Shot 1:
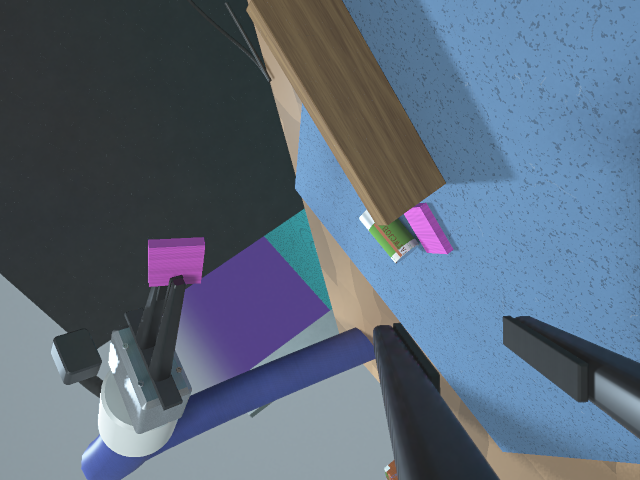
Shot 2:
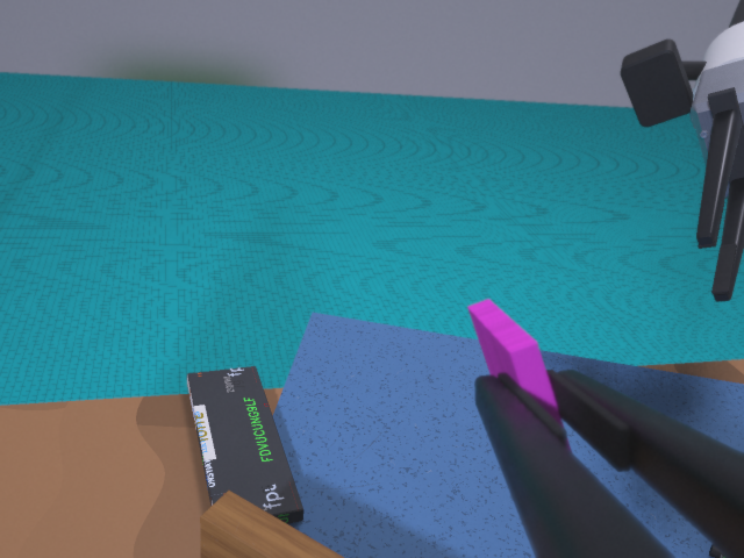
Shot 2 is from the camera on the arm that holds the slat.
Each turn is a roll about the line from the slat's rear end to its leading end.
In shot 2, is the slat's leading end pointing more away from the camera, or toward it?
away

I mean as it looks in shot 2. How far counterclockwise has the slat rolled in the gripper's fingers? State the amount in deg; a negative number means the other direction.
17

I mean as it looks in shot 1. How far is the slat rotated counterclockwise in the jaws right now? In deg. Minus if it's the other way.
-17

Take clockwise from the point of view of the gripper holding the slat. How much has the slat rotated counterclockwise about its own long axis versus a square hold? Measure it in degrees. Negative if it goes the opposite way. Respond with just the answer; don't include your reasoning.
17
